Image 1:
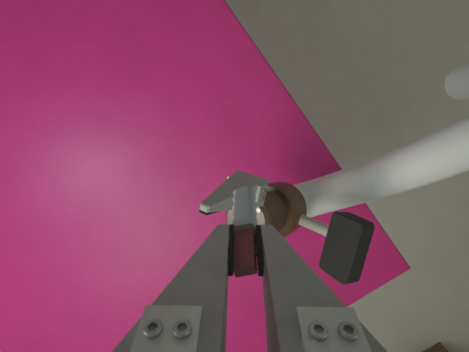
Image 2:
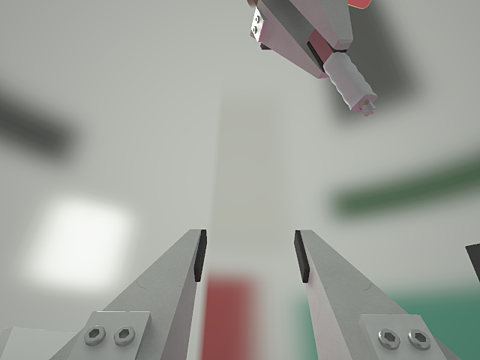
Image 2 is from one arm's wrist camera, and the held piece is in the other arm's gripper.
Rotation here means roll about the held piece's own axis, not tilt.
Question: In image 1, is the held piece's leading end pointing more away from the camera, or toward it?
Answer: away
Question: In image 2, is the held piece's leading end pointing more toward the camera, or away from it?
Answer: toward
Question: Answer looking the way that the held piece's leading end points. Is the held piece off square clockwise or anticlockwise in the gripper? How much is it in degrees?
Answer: anticlockwise, 16.3°
